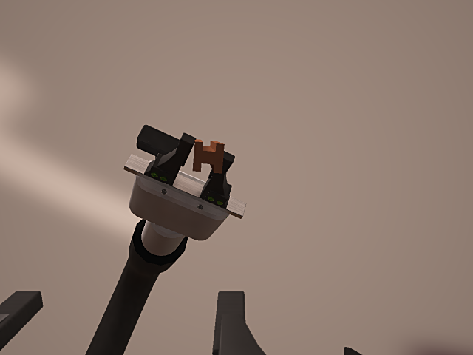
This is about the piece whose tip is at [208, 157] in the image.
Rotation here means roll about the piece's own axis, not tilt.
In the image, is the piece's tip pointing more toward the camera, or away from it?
toward

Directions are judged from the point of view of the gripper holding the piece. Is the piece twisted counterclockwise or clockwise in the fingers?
clockwise

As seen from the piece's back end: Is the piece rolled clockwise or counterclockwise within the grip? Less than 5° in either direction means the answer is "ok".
clockwise

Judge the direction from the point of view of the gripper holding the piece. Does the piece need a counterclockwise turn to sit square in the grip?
yes
